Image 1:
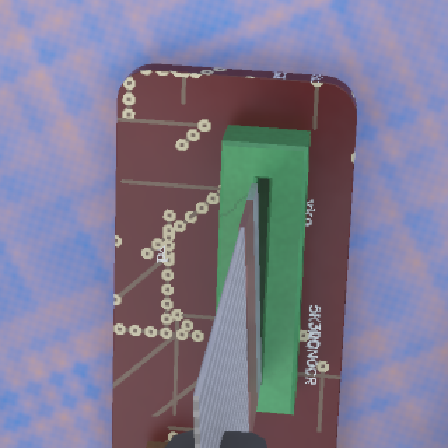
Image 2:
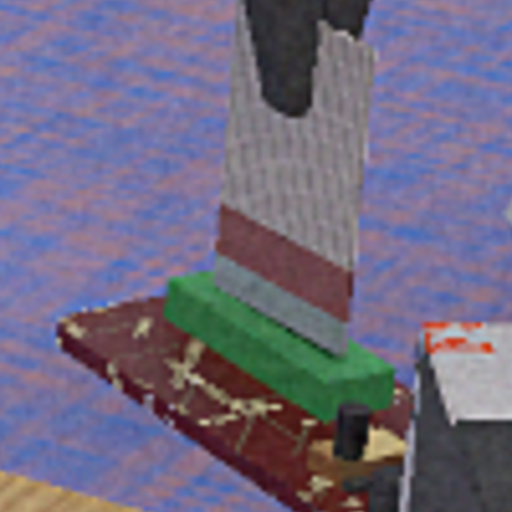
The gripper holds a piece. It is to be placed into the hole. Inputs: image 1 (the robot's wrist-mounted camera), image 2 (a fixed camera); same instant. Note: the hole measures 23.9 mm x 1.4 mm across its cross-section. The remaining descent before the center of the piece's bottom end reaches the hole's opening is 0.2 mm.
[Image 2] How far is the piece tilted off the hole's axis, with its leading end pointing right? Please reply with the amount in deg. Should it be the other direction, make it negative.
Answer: 0

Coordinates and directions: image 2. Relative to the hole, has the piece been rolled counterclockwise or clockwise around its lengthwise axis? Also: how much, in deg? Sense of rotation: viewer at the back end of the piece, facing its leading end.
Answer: 3 degrees counterclockwise

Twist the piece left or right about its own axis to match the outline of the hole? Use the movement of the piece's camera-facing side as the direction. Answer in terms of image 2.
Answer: left

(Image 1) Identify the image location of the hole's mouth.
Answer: (258, 282)

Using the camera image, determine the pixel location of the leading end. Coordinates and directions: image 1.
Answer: (256, 284)

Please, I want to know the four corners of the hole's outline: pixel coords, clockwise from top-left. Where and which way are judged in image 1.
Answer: (256, 179), (269, 180), (260, 382), (247, 381)

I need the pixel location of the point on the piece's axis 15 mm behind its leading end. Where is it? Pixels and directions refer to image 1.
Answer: (238, 369)

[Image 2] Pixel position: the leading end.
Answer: (278, 319)

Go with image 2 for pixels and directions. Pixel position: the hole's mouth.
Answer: (278, 320)

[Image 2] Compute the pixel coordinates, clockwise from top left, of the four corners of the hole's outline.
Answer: (214, 283), (224, 281), (346, 358), (336, 360)

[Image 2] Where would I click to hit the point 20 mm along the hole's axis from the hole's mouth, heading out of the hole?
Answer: (294, 150)

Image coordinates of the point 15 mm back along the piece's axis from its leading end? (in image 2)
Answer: (289, 193)

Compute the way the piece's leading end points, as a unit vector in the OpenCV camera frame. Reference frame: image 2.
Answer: [-0.04, 0.87, 0.49]

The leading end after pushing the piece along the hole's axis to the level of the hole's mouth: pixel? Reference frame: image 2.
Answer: (278, 320)

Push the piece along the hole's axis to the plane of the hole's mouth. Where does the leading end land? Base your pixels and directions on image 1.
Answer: (256, 283)
